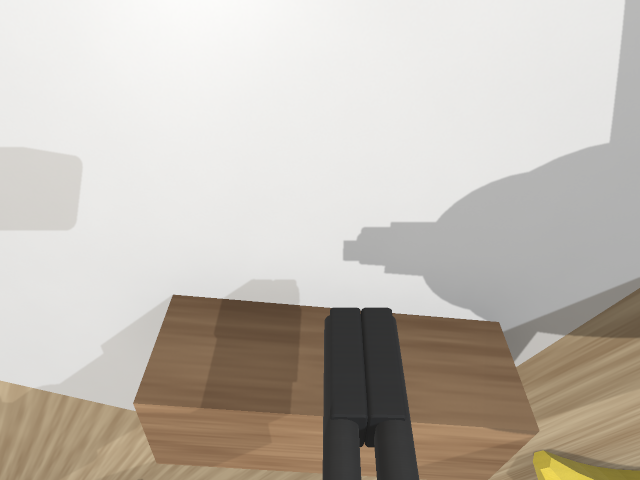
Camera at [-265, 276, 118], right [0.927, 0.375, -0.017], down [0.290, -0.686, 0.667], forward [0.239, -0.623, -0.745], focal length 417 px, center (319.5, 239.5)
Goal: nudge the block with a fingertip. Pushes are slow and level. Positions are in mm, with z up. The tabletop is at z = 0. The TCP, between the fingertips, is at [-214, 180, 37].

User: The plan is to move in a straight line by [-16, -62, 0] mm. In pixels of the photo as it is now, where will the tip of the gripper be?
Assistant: [254, 402]

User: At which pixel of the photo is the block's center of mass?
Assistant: [332, 391]

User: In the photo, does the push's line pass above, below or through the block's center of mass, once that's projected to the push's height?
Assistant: Above it

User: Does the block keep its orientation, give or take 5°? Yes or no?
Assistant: No

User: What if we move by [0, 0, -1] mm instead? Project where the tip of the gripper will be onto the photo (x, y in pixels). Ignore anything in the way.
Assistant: [358, 322]

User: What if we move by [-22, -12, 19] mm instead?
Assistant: [274, 384]

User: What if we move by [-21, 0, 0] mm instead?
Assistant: [296, 308]

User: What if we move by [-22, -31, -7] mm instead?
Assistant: [266, 341]

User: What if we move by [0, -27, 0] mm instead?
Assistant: [326, 367]

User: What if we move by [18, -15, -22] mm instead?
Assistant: [381, 312]

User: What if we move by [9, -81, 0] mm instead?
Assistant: [299, 432]

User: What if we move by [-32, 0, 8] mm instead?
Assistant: [259, 319]
